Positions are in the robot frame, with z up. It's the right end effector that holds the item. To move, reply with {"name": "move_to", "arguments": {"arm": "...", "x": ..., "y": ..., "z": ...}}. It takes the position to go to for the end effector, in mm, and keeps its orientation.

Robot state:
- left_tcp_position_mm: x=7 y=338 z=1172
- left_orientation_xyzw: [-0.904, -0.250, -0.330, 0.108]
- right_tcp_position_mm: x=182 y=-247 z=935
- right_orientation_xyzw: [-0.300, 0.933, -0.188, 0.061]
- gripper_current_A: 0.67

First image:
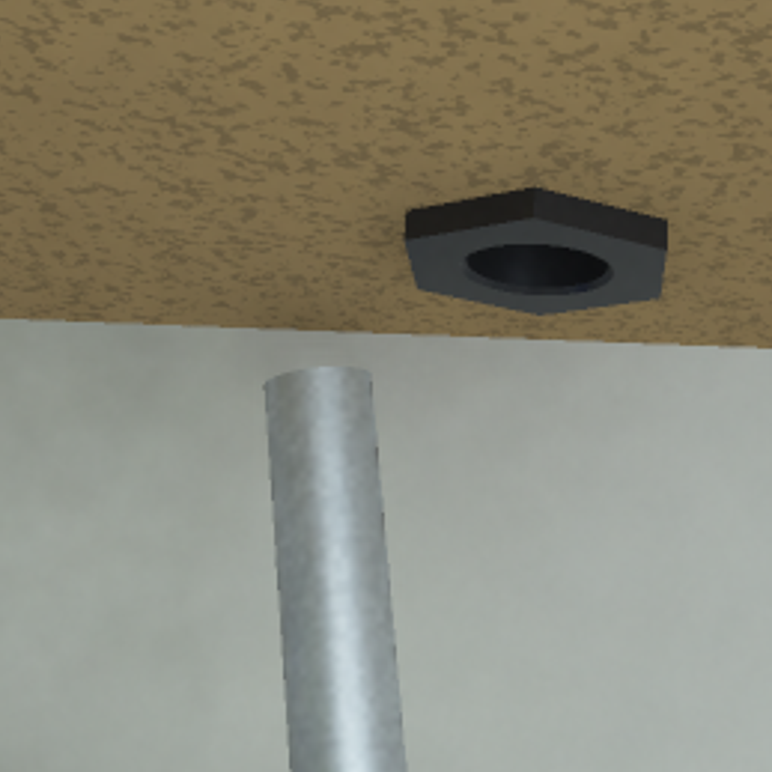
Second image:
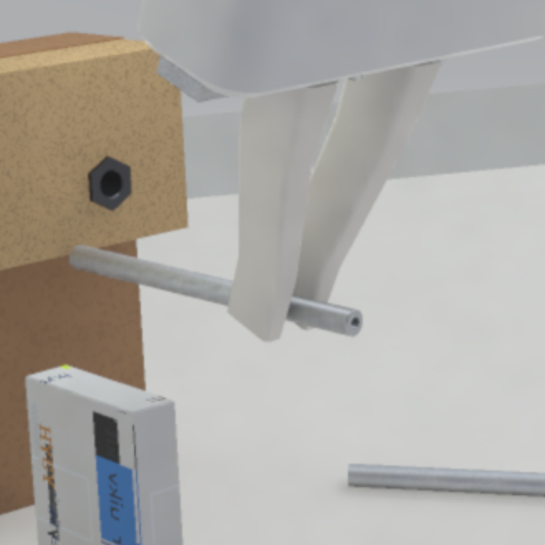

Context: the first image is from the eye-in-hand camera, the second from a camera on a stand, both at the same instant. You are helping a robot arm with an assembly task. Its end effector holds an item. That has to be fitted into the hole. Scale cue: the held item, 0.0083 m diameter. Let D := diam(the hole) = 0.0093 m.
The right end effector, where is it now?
x=182 y=-247 z=935

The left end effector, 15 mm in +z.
{"name": "move_to", "arguments": {"arm": "left", "x": 7, "y": 338, "z": 1187}}
